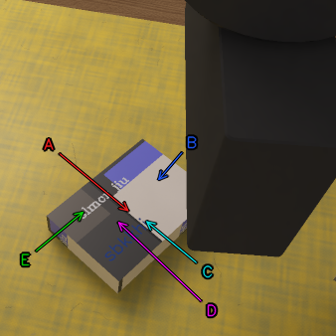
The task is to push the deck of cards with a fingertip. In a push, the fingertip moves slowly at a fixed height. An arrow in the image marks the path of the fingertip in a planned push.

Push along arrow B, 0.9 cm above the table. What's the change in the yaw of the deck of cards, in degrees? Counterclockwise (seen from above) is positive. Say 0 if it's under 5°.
0
